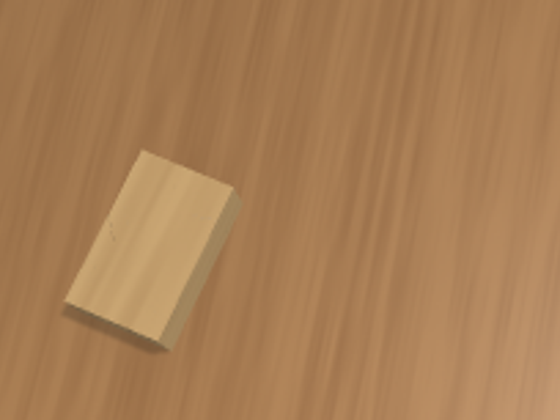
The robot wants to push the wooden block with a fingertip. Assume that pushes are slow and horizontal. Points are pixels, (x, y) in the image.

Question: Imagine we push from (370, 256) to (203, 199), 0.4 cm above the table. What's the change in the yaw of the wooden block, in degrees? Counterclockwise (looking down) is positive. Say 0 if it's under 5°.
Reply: 36

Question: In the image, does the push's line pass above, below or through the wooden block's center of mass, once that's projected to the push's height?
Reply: Above it

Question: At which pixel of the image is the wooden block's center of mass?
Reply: (156, 250)

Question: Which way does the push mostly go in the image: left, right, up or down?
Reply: left
